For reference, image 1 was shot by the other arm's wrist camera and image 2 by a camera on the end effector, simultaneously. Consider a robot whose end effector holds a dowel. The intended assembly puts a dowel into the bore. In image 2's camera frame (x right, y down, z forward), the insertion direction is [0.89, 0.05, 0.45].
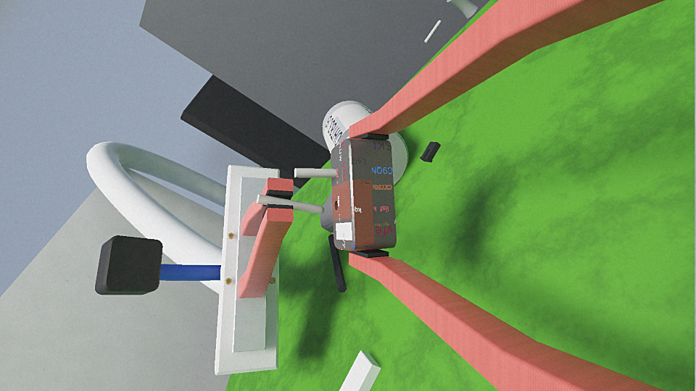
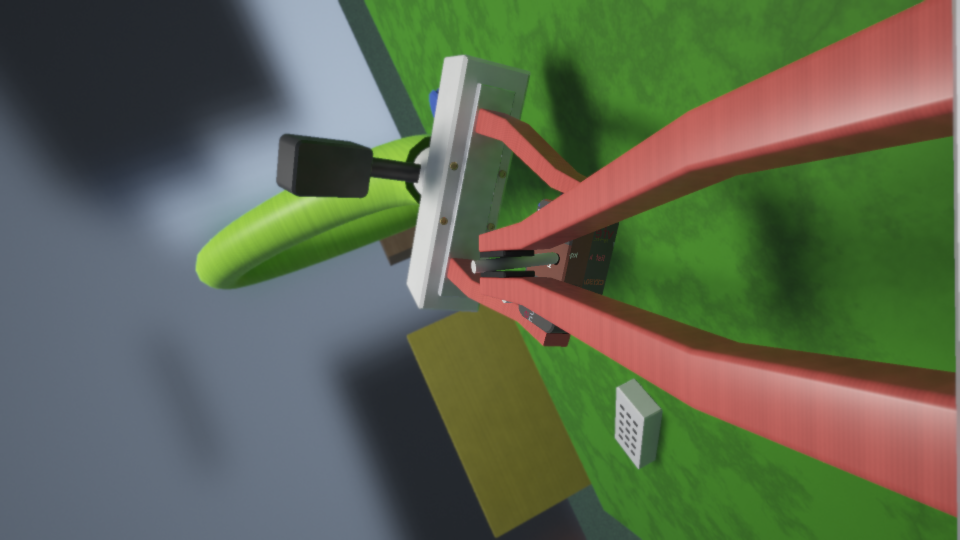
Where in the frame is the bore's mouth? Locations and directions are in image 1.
(336, 205)
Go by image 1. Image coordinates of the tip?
(323, 210)
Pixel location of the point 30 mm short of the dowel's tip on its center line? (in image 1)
(261, 199)
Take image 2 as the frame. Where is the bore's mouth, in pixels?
(556, 259)
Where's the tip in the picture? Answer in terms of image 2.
(557, 257)
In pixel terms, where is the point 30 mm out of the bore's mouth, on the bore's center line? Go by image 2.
(484, 253)
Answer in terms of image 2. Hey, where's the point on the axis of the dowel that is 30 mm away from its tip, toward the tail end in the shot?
(478, 266)
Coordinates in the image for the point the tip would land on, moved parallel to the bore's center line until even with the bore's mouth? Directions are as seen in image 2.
(567, 258)
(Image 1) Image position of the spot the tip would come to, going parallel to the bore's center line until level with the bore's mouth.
(332, 210)
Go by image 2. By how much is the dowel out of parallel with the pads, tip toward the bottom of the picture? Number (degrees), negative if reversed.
-4.8
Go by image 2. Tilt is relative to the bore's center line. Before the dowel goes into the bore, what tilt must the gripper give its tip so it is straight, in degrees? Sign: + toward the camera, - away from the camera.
-6.3°
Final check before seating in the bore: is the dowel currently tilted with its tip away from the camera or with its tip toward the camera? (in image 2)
It is tilted with its tip 6.3° toward the camera.
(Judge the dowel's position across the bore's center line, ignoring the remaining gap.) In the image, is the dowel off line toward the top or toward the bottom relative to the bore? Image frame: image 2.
Toward the top
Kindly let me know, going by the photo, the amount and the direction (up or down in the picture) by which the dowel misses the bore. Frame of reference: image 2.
Up, 0.6 mm
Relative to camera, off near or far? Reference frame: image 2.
Near
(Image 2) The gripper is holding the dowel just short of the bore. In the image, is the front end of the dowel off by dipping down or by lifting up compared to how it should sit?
up
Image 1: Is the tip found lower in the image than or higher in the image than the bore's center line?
Lower
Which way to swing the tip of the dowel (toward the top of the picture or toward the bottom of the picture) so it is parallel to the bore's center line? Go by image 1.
Up
